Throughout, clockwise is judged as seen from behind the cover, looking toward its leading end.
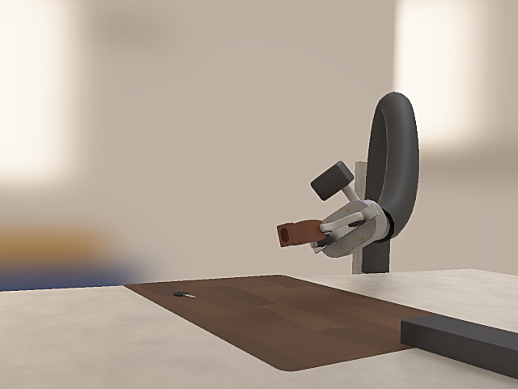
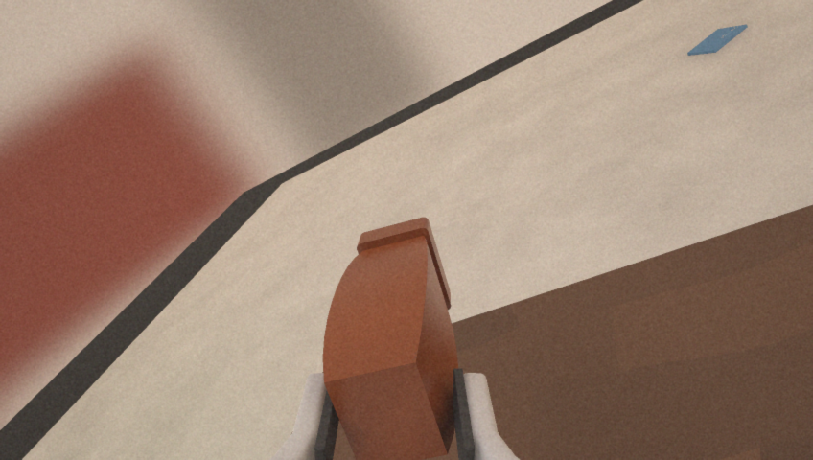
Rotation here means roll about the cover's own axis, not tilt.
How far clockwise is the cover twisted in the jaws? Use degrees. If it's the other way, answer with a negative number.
-16.7
